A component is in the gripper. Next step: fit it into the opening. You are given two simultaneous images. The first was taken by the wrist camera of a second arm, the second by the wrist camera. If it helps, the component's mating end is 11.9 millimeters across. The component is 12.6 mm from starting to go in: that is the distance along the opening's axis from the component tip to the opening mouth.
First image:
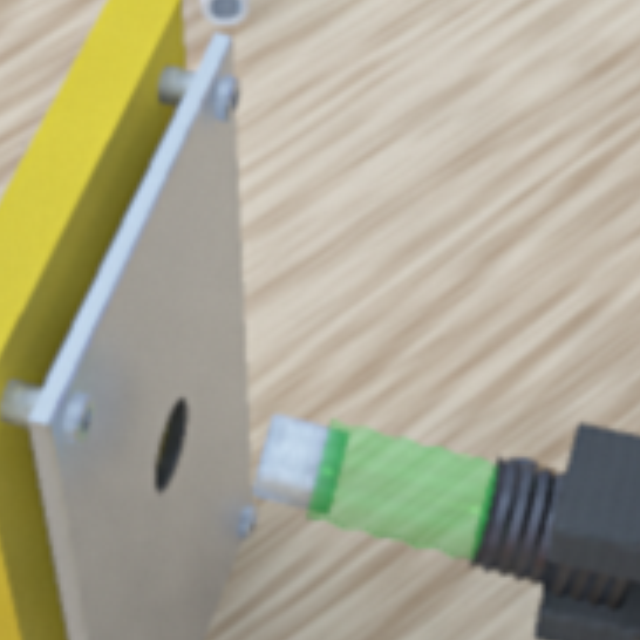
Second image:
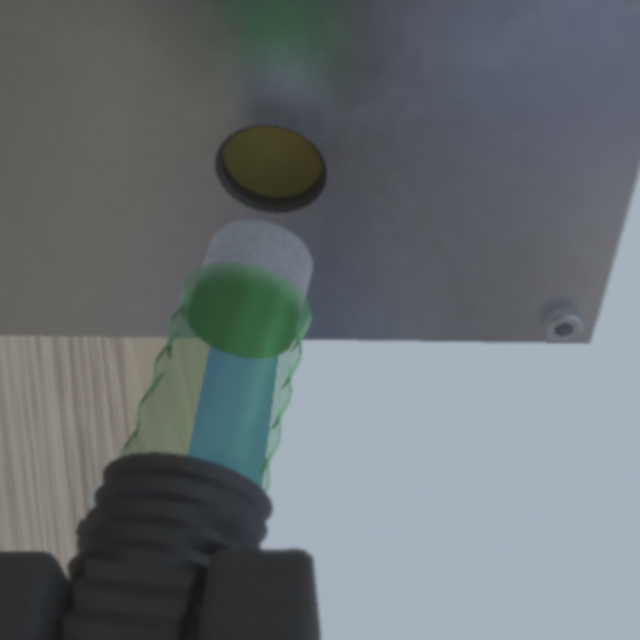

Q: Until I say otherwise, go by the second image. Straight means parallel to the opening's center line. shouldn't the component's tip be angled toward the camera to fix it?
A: no
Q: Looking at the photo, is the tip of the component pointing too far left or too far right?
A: It's pointing too far right.
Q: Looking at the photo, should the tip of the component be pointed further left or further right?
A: It should be pointed further left.
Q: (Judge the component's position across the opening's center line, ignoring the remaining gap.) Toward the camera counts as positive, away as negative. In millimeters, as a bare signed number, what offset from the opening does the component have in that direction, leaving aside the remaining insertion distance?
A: -2.3
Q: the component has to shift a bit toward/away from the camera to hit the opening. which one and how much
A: toward, 2.3 mm
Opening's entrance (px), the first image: (171,445)
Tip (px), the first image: (263,454)
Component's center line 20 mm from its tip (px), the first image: (404,490)
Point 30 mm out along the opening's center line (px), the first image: (380,497)
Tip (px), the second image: (263,254)
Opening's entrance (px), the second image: (271,171)
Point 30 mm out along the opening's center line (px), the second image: (245,354)
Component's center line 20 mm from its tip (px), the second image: (219,396)
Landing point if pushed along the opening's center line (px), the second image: (272,185)
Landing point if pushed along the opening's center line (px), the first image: (177,432)
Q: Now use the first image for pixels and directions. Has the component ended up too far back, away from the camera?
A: Yes
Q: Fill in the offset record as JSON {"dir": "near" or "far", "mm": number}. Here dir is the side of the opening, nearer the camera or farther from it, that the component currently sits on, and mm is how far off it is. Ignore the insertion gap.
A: {"dir": "far", "mm": 1.3}
